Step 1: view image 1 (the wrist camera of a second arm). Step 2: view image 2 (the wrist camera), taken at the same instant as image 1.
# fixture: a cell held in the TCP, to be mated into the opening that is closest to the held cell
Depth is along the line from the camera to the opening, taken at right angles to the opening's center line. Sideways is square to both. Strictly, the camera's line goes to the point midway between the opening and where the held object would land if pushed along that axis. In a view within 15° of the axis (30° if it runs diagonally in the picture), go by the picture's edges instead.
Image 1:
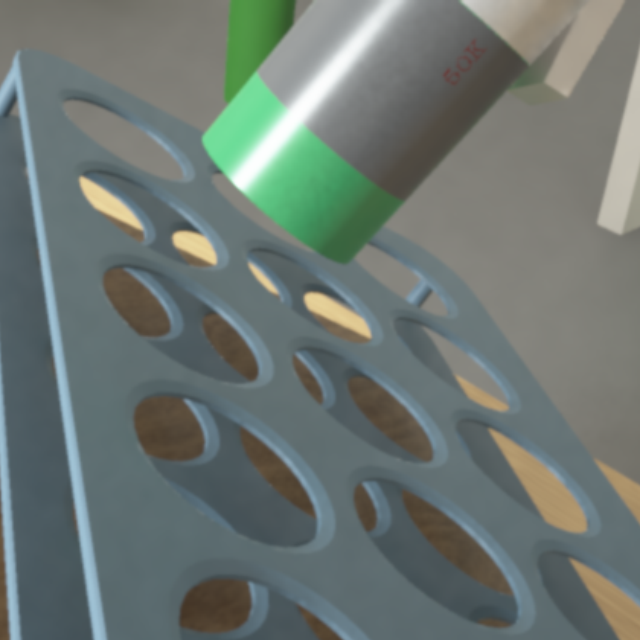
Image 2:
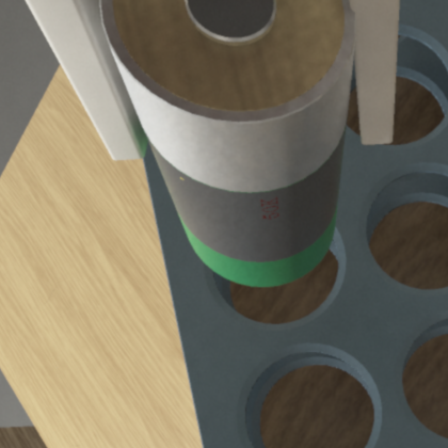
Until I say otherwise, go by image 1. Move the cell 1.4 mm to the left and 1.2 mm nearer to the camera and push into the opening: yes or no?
No. Swing the cell's rear end 7 degrees to the left and 5 degrees nearer to the camera, pivoting on its tip. Then make that move, and guide it straight in.
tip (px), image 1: [275, 200]
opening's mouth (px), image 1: [186, 318]
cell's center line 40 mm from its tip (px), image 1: [439, 10]
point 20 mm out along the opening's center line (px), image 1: [246, 228]
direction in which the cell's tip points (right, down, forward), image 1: [-0.62, 0.71, 0.34]
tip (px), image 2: [261, 217]
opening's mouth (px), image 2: [275, 261]
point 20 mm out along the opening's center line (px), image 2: [260, 232]
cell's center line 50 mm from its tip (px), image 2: [240, 64]
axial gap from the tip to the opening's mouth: 26.7 mm
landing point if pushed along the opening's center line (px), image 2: [281, 258]
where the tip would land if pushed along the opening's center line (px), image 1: [193, 320]
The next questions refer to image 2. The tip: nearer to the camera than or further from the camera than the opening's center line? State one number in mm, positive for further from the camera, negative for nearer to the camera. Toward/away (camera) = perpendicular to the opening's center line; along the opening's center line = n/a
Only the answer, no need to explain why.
0.1
